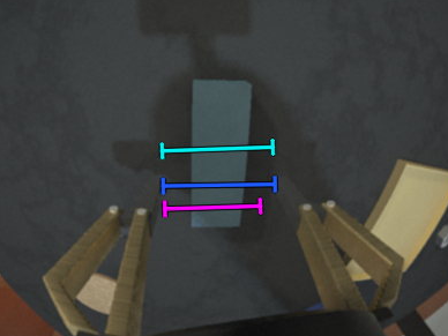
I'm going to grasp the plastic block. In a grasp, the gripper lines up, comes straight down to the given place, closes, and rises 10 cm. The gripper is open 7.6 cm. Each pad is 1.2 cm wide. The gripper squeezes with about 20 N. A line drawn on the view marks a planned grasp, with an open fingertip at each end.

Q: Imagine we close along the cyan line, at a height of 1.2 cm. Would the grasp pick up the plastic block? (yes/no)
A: yes
